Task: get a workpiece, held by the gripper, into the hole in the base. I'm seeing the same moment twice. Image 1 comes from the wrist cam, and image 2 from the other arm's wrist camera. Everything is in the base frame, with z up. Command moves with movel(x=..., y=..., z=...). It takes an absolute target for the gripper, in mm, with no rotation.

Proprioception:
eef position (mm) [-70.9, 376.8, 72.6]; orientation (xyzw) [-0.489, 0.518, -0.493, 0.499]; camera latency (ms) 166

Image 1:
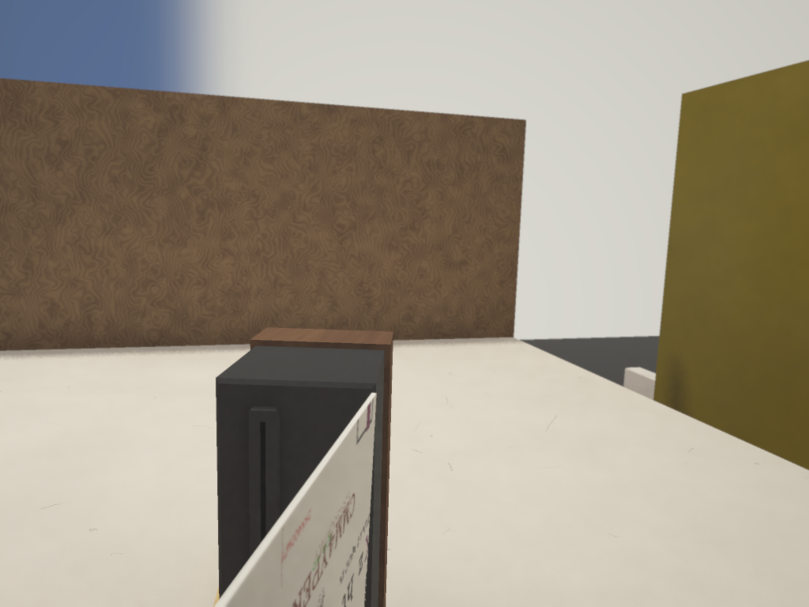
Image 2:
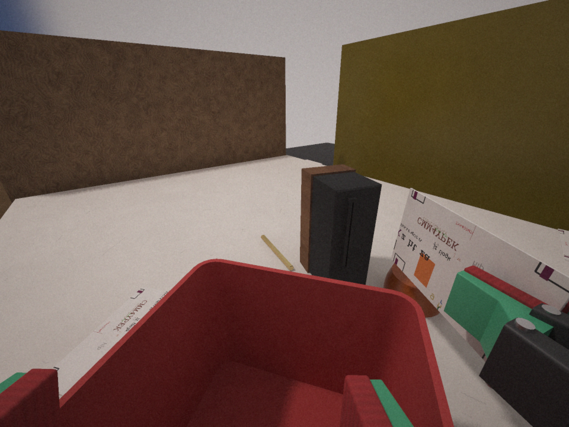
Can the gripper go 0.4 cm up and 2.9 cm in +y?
movel(x=-70.9, y=405.8, z=76.6)
